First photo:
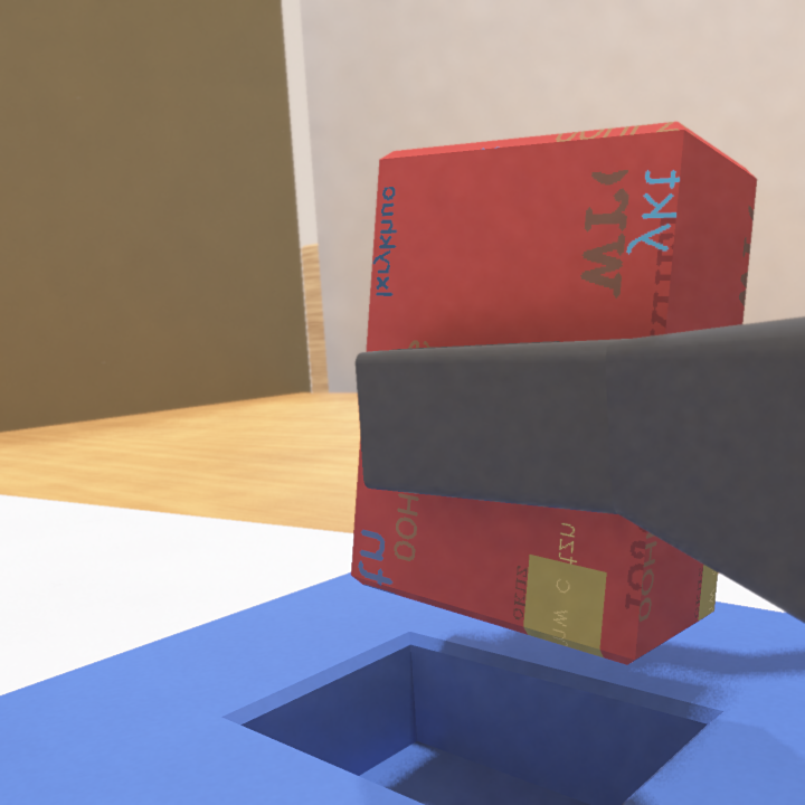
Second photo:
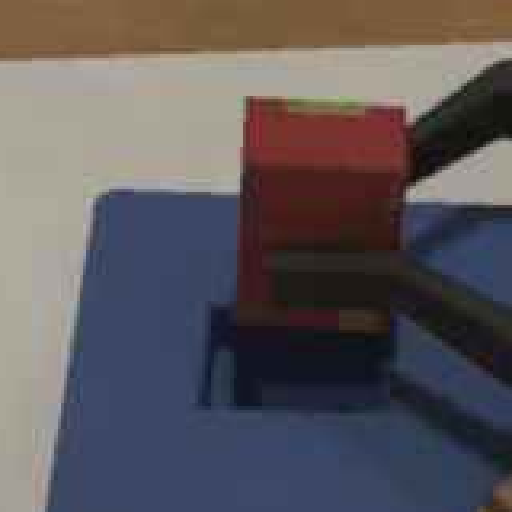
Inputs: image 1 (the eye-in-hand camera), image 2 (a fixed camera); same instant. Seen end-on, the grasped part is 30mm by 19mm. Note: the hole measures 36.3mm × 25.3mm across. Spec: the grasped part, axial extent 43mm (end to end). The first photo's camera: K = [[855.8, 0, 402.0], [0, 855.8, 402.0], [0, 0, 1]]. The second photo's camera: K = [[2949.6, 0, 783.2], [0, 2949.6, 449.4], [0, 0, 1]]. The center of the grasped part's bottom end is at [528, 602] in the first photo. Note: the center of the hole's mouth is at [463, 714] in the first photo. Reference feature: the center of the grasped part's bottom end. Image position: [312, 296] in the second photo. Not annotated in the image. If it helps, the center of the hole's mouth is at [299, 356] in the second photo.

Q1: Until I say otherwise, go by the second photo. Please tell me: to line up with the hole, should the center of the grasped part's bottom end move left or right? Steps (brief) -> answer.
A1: Lower end at [312, 296], hole at [299, 356]
Gap along the axis ≈ 8.9 mm
Pushed straight in, it lands at [314, 325]
Its miss has a component of 17.1 px right
Scale that way ≈ 5.11 px/mm
Offset = 17.1 / 5.11 = 3.3 mm
Answer: left

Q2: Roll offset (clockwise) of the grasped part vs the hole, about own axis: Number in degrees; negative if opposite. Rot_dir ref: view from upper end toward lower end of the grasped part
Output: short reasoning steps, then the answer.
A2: Across its lower end, its midline runs from [240, 293] to [384, 300]
Matched to the hole, that would run from [240, 289] to [384, 304]
So it's rolled about 4° counterclockwise
Answer: -4

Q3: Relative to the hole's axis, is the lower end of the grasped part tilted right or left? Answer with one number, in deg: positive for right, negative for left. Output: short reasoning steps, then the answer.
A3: Lower end at [312, 296]
30 mm back along its center line: [322, 183]
If it were straight, that would be at [306, 193]
The difference has a component of 16.6 px right
At about 5.36 px/mm, that's 16.6 / 5.36 = 3.1 mm
Its upper end leans asin(3.1 / 30) = 6° that way, so its lower end points left
Answer: -6

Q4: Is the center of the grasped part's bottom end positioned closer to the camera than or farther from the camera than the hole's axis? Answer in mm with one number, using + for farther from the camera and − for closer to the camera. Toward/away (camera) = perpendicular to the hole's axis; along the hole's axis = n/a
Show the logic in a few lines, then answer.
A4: The second photo: lower end at [312, 296], hole at [299, 356]
The first photo: lower end at [528, 602], hole at [463, 714]
Let g be the gap along the axis, d the offset away from the second photo's camera, and s the offset to the right in the second photo
s ≈ 3.4 mm
In the second photo it looks 11.6 mm out along the axis: 0.63 g + 0.78 d = 11.6
In the first photo it looks 10.1 mm out along the axis: 0.91 g + 0.36 d - 0.23 s = 10.1
Solving: g = 8.9 mm, d = 7.7 mm
Answer: 7.7

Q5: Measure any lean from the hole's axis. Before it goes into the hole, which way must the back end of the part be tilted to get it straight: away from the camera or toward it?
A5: The back end must be tilted 5° toward the camera.

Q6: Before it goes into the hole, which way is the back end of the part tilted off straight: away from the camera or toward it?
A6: The back end is tilted 5° away from the camera.

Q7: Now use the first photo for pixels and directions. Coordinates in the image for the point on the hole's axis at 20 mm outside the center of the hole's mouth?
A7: [450, 505]

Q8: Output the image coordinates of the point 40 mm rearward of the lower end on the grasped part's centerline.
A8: [562, 190]

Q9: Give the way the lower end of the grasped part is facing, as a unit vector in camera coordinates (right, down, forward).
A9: [-0.07, 1.00, 0.07]

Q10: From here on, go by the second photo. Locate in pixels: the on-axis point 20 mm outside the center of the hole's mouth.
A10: [294, 291]

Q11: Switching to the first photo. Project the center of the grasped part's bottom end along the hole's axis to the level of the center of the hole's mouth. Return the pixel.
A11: [532, 689]
